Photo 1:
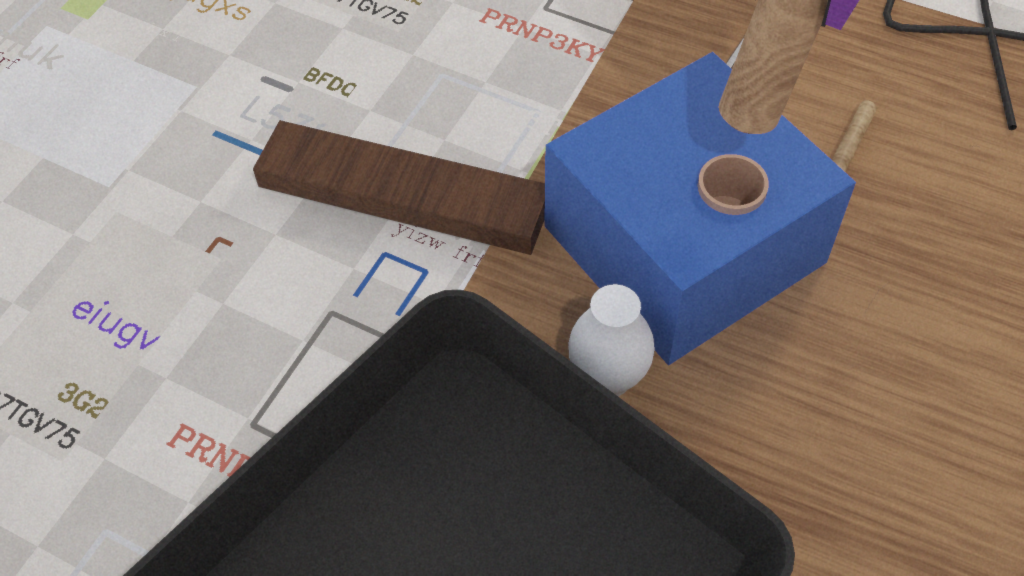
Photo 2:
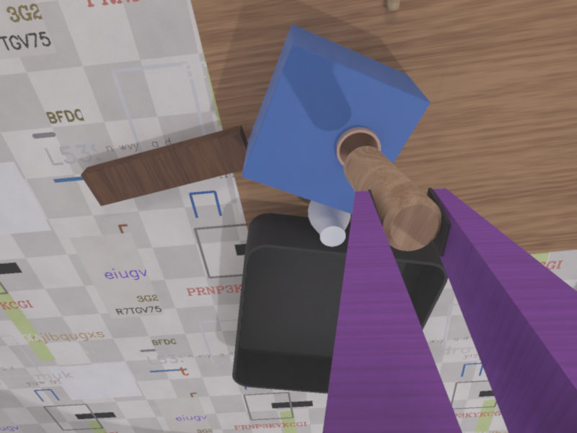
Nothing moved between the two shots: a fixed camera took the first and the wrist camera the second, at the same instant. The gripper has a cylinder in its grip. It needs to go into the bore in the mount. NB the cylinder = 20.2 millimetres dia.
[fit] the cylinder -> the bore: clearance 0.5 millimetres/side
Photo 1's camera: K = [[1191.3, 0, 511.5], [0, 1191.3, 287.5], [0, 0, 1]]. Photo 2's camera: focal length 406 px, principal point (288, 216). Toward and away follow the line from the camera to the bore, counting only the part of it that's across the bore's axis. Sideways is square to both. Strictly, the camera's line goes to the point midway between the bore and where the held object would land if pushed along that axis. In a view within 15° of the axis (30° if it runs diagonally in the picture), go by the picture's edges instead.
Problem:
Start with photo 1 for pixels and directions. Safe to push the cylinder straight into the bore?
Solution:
Not yet. Swing the cylinder's tail end 7.7° left and 8.6° towards the camera, pivoting on its leading end. Move the cylinder 5.6 mm towards the camera. Then push it straight in.
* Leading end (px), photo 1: (746, 117)
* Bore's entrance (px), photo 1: (733, 181)
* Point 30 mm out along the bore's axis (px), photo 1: (746, 123)
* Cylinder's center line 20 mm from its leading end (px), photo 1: (765, 70)
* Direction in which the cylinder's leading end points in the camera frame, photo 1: [-0.15, 0.63, 0.76]
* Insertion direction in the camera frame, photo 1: [0.02, 0.55, 0.84]
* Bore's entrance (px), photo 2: (358, 150)
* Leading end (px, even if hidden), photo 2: (363, 165)
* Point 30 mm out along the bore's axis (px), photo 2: (367, 178)
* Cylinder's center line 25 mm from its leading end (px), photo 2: (378, 183)
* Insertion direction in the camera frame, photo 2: [0.00, -0.58, 0.82]
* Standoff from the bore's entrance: 26.9 mm
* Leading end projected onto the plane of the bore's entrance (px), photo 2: (355, 141)
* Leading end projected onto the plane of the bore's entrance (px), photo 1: (735, 168)
